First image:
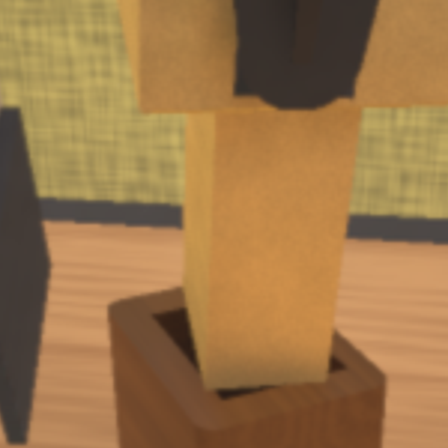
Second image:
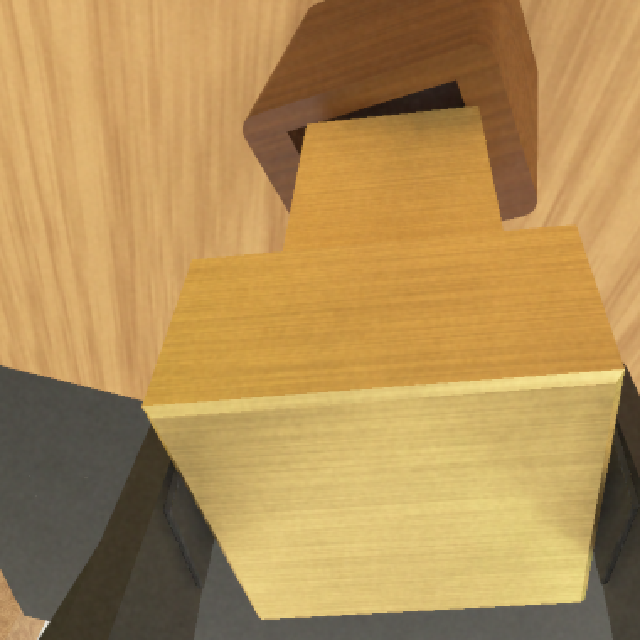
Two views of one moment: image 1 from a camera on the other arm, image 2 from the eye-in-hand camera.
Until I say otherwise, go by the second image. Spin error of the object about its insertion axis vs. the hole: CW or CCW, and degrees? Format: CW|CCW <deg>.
CW 15

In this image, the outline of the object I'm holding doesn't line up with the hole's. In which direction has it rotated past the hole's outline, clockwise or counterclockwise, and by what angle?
Clockwise, 15°.

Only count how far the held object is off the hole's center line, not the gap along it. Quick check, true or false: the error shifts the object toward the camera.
True

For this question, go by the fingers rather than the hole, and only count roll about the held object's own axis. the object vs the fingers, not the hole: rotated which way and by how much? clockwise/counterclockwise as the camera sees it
counterclockwise, 6°

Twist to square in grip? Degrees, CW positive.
+6°

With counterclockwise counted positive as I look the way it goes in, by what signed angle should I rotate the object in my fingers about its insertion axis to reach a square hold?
-6°

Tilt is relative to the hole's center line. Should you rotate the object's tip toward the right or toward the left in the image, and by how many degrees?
Toward the right, 8°

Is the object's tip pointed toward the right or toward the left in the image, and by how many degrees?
Toward the left, 8°

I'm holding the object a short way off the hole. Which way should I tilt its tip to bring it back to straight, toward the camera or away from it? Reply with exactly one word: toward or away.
toward

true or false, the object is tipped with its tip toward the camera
false

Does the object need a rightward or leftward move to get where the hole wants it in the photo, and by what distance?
Leftward, 1.6 mm

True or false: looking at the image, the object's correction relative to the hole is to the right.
False
